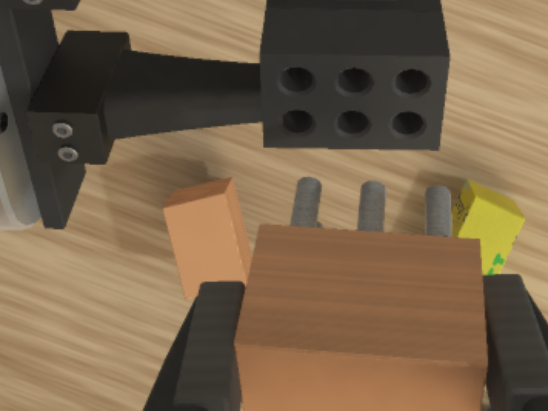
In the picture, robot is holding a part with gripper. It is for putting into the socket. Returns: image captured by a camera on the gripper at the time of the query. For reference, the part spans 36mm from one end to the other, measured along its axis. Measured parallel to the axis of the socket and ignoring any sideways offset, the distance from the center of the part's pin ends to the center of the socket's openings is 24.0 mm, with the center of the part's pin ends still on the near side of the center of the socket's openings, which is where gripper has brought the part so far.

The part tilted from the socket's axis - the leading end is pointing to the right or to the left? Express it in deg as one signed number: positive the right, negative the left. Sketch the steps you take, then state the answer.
Leading end at (372, 210)
30 mm back along its center line: (361, 363)
If it were straight, that would be at (378, 363)
The difference has a component of 16.7 px to the left
At about 6.27 px/mm, that's 16.7 / 6.27 = 2.7 mm
Its back end leans asin(2.7 / 30) = 5° that way, so its leading end points to the right
Answer: 5
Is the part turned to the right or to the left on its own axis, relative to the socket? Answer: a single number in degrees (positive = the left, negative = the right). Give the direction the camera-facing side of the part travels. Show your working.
Across its leading end, its midline runs from (302, 206) to (444, 215)
Matched to the socket, that would run from (301, 204) to (444, 217)
So it's rolled about 2° to the left
Answer: 2
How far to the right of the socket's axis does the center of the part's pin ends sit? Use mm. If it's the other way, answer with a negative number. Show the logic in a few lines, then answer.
Leading end at (372, 210), socket at (353, 104)
Gap along the axis ≈ 24.0 mm
Pushed straight in, it lands at (369, 120)
Its miss has a component of 16.0 px to the right
Scale that way ≈ 4.67 px/mm
Offset = 16.0 / 4.67 = 3.4 mm
Answer: 3.4
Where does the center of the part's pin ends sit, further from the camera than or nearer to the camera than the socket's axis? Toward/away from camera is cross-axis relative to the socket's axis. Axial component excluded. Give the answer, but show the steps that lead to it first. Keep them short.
Leading end at (372, 210), socket at (353, 104)
Gap along the axis ≈ 24.0 mm
Pushed straight in, it lands at (369, 120)
Its miss has a component of 17.1 px further from the camera
Scale that way ≈ 3.43 px/mm
Offset = 17.1 / 3.43 = 5.0 mm
Answer: Further
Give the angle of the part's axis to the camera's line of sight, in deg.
51
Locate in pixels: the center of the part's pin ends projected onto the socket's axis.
(354, 193)
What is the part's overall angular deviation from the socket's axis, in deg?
5
